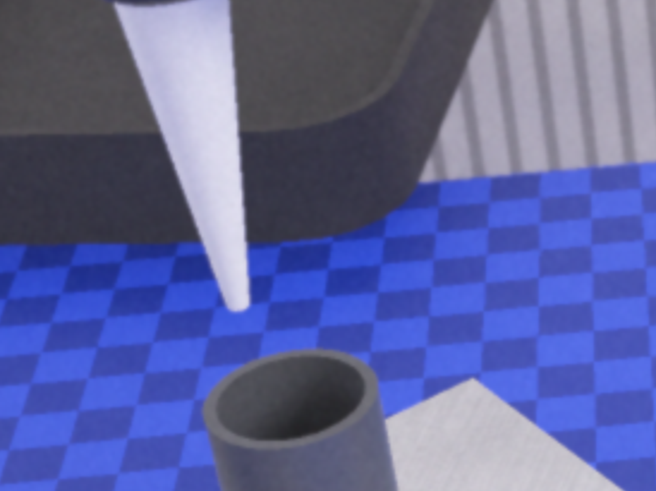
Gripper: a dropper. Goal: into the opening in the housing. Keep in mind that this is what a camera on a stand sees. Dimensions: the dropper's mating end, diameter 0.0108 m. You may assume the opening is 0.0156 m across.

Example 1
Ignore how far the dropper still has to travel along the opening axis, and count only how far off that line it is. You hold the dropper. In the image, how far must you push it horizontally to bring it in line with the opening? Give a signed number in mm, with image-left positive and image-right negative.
-3.2 mm
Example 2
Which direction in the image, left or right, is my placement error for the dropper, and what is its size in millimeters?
Left, 3.2 mm
